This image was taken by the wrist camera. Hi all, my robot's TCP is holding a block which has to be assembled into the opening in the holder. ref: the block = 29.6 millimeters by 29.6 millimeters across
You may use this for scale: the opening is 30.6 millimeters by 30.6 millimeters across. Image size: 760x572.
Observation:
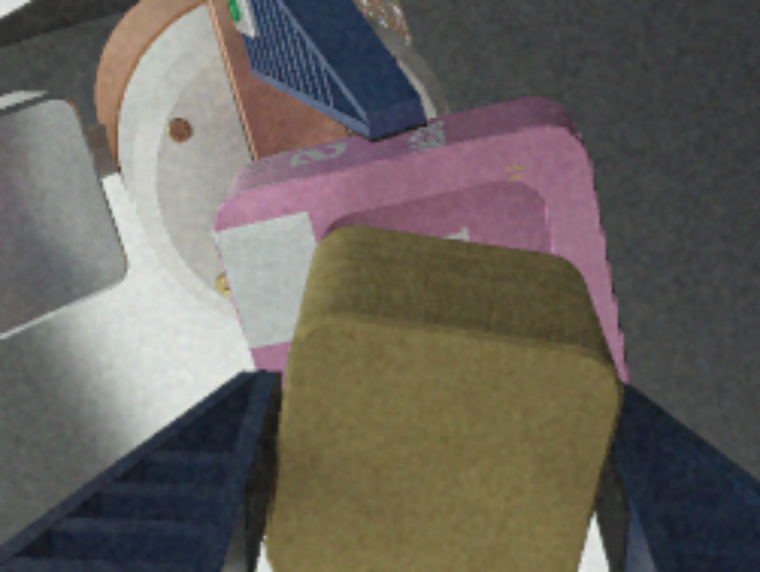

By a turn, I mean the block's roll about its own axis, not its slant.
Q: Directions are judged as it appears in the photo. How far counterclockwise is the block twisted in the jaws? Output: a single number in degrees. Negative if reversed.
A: -7
